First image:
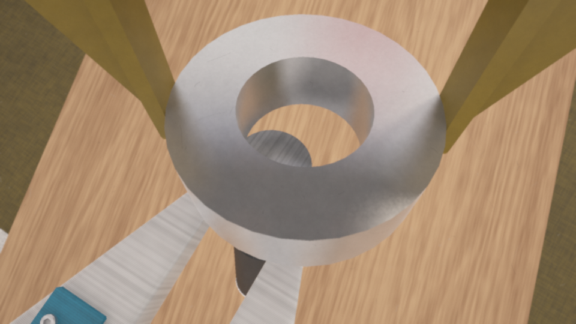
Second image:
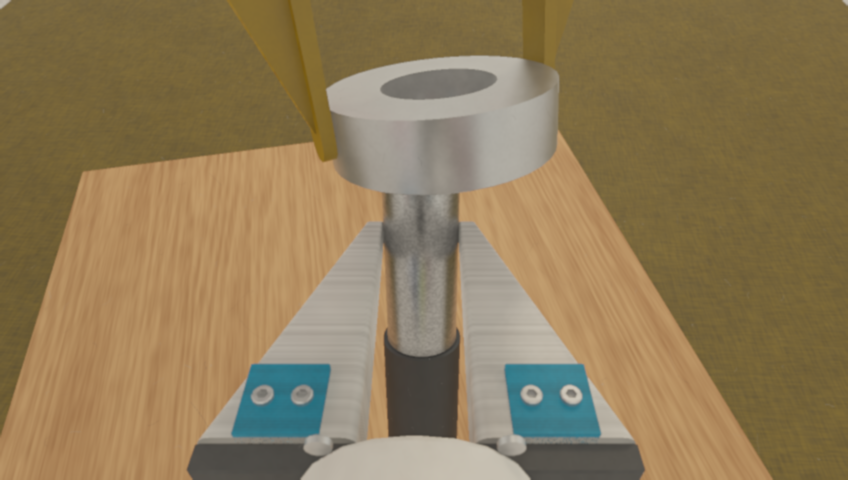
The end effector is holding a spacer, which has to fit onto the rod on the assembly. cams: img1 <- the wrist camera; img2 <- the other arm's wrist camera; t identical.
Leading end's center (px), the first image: [302, 150]
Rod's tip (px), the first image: [272, 162]
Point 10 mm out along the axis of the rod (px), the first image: [275, 144]
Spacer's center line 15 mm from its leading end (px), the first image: [304, 116]
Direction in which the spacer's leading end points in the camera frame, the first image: [0.00, 0.50, 0.87]
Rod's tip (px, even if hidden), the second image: [420, 177]
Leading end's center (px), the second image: [443, 147]
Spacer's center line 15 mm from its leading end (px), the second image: [439, 96]
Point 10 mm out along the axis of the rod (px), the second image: [420, 144]
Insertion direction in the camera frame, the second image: [0.00, 0.89, 0.45]
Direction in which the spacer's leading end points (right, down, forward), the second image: [0.09, 0.86, 0.49]
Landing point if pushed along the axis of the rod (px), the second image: [443, 173]
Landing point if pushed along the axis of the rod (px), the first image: [298, 164]

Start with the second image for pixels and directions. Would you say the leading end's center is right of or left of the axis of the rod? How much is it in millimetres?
Right, 6.7 mm

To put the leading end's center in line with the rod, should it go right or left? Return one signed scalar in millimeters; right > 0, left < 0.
-6.7

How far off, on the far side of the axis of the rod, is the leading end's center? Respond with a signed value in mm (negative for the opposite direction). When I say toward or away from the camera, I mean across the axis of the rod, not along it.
3.6

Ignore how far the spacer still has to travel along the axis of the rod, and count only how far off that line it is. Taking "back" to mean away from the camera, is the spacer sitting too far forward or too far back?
too far back

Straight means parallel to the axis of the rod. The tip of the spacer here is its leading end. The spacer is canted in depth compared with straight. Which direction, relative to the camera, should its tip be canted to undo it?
Toward the camera

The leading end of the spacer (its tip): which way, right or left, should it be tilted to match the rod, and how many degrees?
Left, 5°
